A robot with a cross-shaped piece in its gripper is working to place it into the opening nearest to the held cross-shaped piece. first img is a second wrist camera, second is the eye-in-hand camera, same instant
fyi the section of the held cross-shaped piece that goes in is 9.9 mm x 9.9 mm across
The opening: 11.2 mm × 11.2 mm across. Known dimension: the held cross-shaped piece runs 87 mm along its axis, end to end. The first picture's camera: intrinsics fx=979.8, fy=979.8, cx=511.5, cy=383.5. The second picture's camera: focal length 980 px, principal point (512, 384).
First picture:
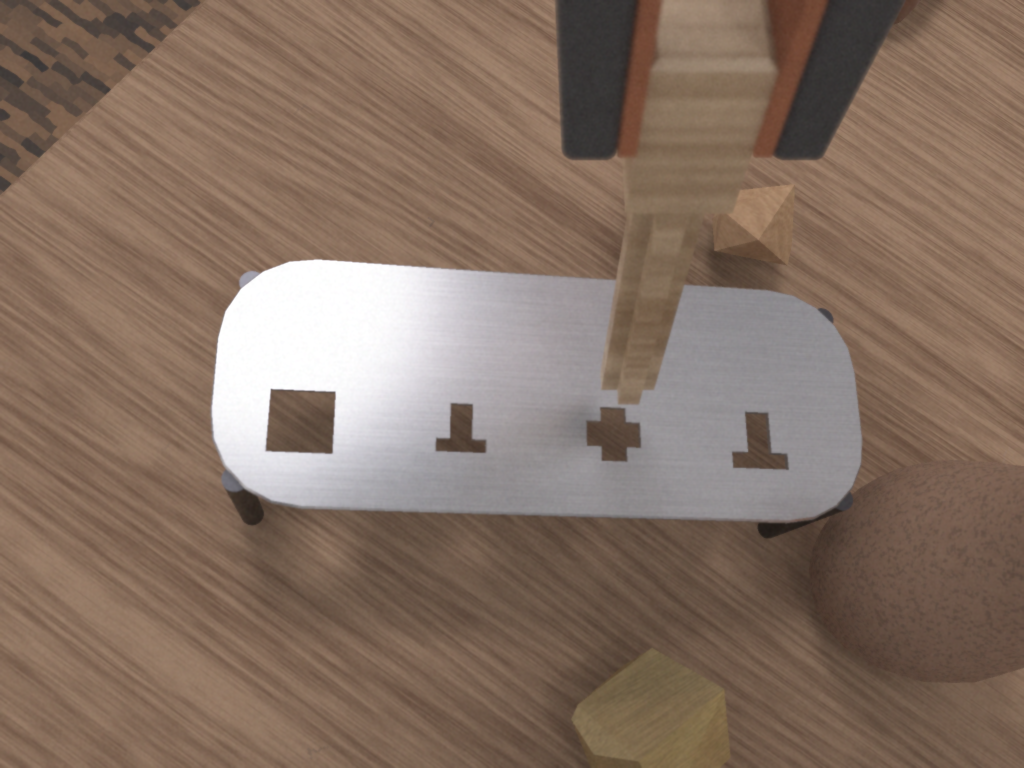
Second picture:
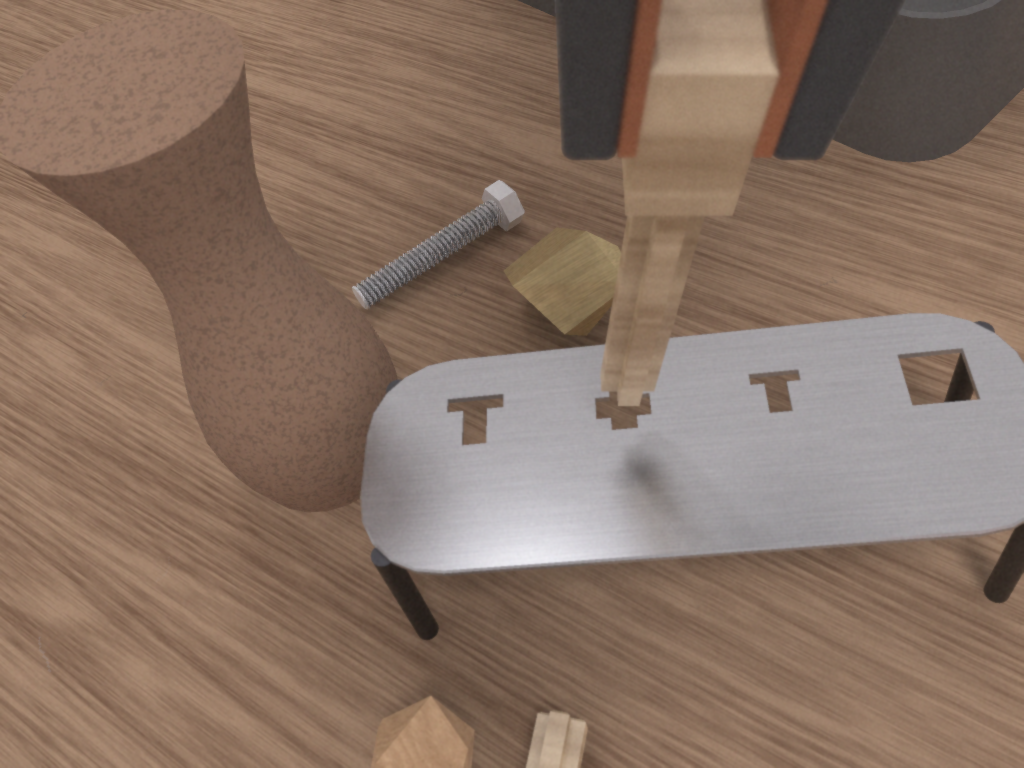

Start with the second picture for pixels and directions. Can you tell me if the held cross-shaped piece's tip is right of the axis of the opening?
yes
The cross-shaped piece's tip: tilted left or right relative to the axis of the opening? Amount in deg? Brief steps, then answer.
Tip at (626, 383)
50 mm back along its center line: (663, 223)
If it were straight, that would be at (603, 184)
The difference has a component of 54.1 px right
At about 6.98 px/mm, that's 54.1 / 6.98 = 7.8 mm
Its tail end leans asin(7.8 / 50) = 9° that way, so its tip points left
=> left, 9 degrees
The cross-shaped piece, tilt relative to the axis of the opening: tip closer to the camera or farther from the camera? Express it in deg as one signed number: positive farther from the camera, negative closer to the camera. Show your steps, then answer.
Tip at (626, 383)
50 mm back along its center line: (663, 223)
If it were straight, that would be at (603, 184)
The difference has a component of 40.1 px closer to the camera
At about 4.83 px/mm, that's 40.1 / 4.83 = 8.3 mm
Its tail end leans asin(8.3 / 50) = 10° that way, so its tip points farther from the camera
=> 10
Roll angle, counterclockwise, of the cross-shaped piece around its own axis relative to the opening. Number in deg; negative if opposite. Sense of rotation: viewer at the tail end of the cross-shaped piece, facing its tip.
-1
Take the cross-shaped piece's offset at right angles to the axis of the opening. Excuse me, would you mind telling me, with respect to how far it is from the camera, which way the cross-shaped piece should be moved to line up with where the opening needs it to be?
Farther from the camera
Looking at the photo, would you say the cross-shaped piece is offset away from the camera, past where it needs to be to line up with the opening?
No
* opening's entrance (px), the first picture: (613, 434)
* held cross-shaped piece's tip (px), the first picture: (626, 382)
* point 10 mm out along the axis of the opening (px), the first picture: (627, 420)
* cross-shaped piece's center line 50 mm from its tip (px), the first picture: (663, 221)
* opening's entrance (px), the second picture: (622, 406)
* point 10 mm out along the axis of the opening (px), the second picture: (619, 377)
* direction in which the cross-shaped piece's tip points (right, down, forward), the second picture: [0.00, 0.46, 0.89]
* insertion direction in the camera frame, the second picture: [0.16, 0.59, 0.79]
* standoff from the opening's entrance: 15.7 mm
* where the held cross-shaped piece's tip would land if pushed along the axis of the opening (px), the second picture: (632, 429)
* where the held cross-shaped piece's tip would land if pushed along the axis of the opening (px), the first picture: (605, 405)
